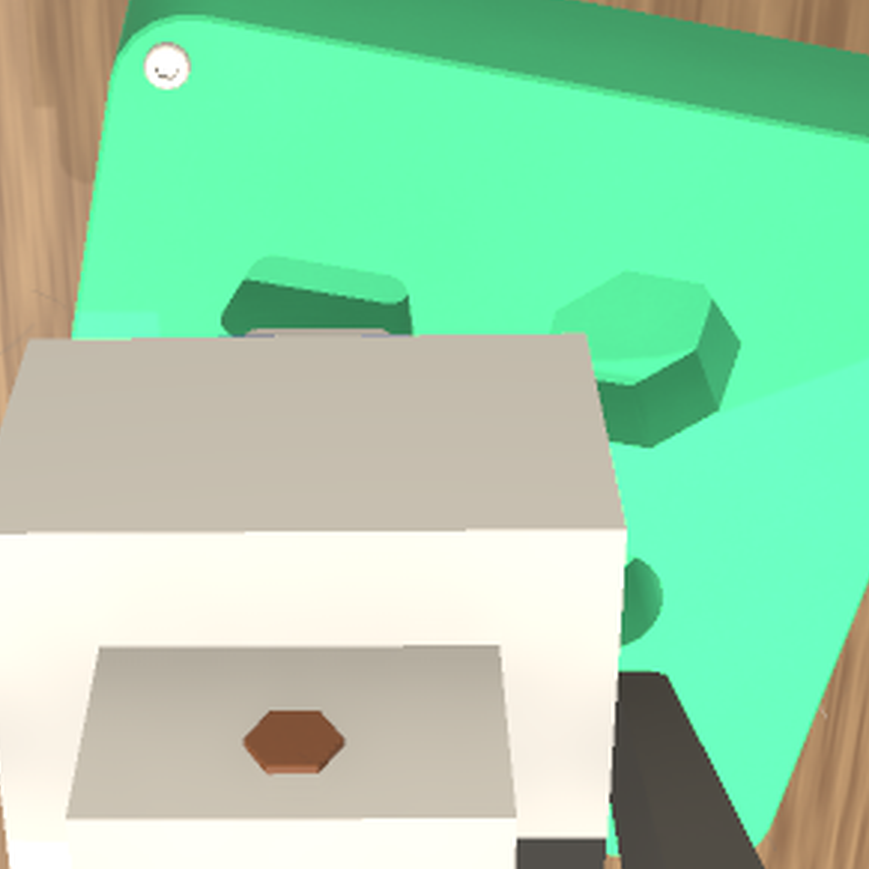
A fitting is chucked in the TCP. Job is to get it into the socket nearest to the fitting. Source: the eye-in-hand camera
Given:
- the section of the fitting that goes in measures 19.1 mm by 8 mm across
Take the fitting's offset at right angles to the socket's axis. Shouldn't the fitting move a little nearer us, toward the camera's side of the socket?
No
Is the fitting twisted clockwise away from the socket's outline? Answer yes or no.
No
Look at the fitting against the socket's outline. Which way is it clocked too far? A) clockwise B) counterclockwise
B
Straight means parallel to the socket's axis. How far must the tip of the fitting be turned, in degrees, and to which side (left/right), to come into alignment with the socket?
2 degrees, left
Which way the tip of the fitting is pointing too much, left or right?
It points too much to the right.
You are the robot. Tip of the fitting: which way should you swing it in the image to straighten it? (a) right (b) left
b
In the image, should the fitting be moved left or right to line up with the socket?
Right
